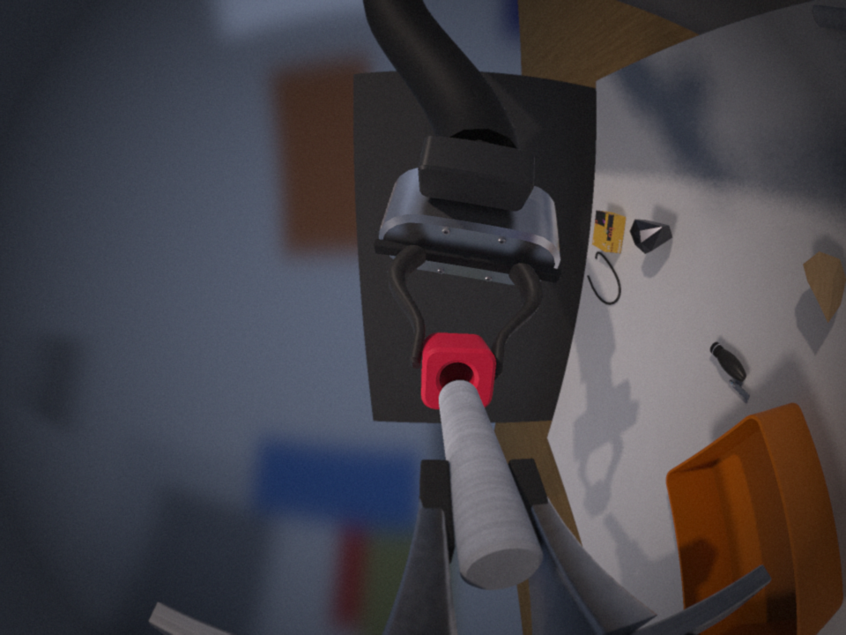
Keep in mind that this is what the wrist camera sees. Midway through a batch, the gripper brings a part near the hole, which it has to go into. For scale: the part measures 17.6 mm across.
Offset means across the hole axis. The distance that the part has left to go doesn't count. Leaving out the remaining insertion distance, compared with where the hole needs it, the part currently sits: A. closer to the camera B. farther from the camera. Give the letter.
A
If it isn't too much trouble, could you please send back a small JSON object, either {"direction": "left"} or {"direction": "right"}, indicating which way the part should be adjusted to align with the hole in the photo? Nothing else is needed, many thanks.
{"direction": "right"}
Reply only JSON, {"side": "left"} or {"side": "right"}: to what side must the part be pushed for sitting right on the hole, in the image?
{"side": "right"}
